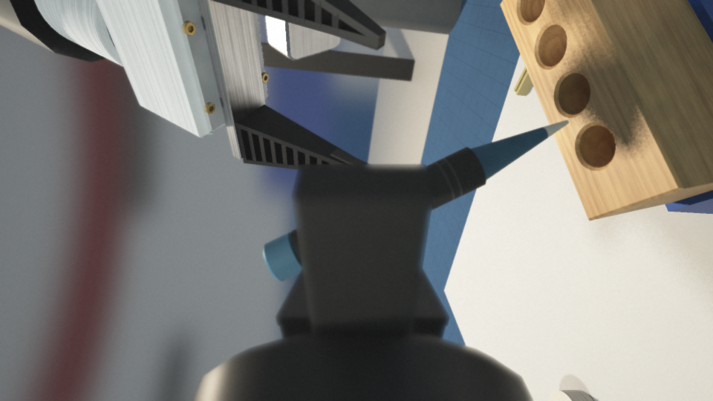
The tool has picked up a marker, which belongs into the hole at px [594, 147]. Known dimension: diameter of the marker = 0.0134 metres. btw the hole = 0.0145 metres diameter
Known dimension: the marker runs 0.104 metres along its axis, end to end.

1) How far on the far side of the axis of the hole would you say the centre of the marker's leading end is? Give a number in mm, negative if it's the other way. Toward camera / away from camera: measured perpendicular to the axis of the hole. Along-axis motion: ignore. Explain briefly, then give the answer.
Leading end at (567, 121), hole at (594, 147)
Gap along the axis ≈ 15.6 mm
Pushed straight in, it lands at (608, 115)
Its miss has a component of 17.4 px nearer to the camera
Scale that way ≈ 2.63 px/mm
Offset = 17.4 / 2.63 = 6.6 mm
So: -6.6
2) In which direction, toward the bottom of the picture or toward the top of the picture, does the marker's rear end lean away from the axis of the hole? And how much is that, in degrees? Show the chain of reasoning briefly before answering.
Leading end at (567, 121)
50 mm back along its center line: (422, 191)
If it were straight, that would be at (419, 144)
The difference has a component of 47.7 px toward the bottom of the picture
At about 3.33 px/mm, that's 47.7 / 3.33 = 14.3 mm
Its rear end leans asin(14.3 / 50) = 17° that way, so its leading end points toward the top of the picture
So: 17° down
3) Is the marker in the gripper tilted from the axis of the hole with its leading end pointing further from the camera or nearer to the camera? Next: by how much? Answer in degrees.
13° nearer
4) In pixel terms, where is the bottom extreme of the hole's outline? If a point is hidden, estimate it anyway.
(596, 168)
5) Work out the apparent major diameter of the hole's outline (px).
42
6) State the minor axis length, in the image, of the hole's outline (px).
36
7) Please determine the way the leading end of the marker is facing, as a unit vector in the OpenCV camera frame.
[0.90, -0.43, -0.03]
